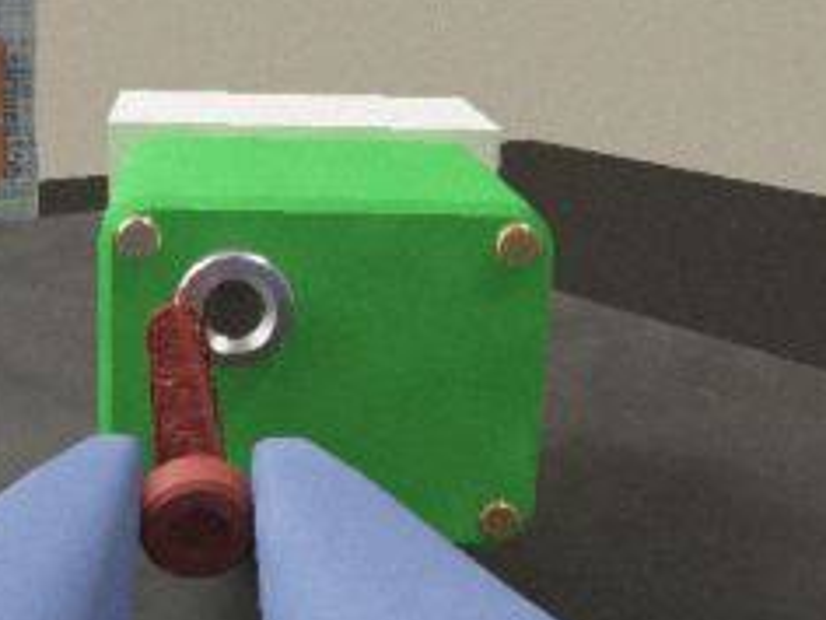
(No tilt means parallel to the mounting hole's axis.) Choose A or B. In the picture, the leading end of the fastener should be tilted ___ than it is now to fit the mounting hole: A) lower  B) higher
A

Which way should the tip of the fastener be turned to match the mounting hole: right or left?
Right

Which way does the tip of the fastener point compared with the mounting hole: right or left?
Left

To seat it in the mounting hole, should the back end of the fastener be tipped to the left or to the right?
left

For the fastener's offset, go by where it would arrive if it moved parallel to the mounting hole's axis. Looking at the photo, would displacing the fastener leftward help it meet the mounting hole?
No

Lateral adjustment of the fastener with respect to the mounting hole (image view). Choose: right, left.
Right

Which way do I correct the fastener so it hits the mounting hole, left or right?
right
